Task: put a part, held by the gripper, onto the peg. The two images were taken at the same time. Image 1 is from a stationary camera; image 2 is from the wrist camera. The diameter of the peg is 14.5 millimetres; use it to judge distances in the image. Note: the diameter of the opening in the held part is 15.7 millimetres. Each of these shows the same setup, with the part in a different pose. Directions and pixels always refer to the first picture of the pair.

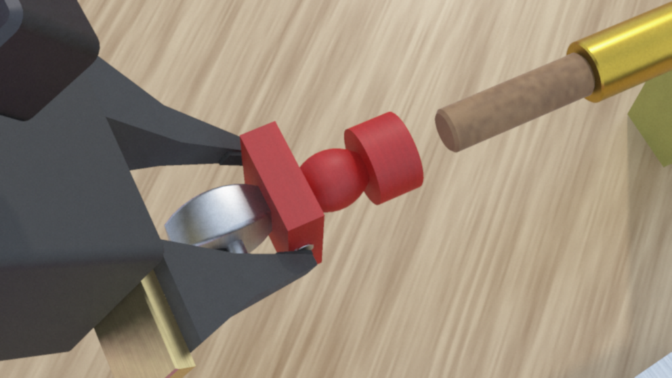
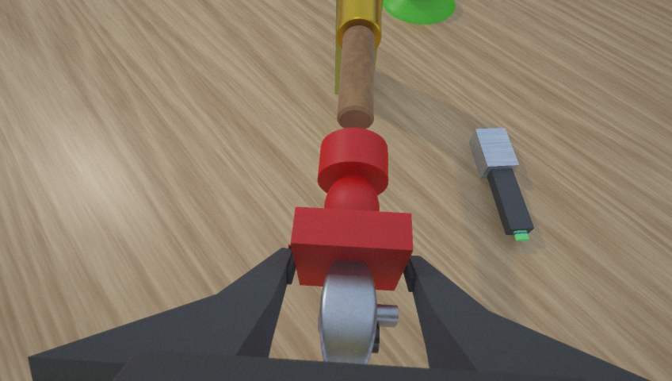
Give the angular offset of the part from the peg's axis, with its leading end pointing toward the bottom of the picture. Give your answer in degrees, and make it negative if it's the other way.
0
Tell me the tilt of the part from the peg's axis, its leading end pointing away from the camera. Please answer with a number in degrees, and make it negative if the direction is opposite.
0
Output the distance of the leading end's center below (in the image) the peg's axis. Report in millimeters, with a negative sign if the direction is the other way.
0.0
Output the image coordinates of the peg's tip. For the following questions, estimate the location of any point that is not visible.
(444, 132)

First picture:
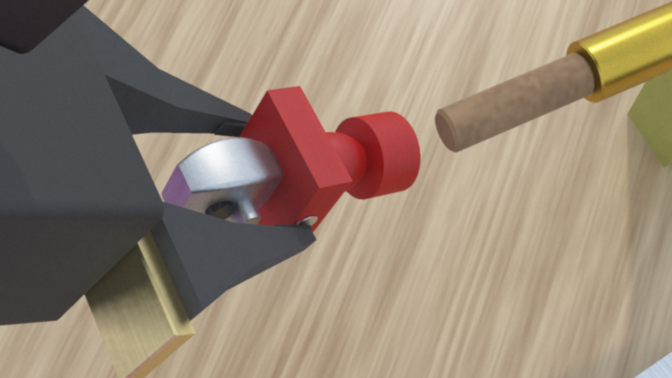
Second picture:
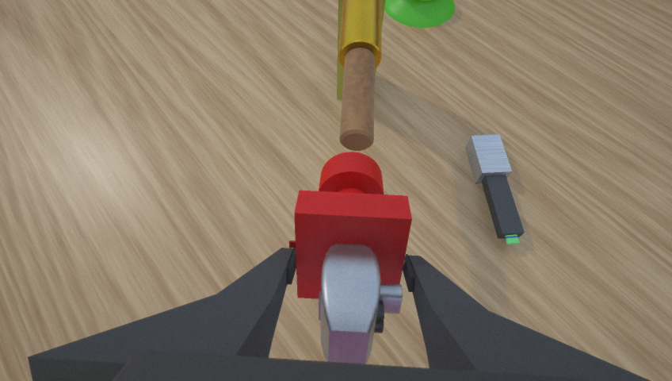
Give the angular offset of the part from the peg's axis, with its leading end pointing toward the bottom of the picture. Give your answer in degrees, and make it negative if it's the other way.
9
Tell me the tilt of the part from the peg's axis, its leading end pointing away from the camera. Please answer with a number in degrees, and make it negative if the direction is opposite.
24
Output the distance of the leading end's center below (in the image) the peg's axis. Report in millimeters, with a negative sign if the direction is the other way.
-0.6
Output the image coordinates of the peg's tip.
(444, 132)
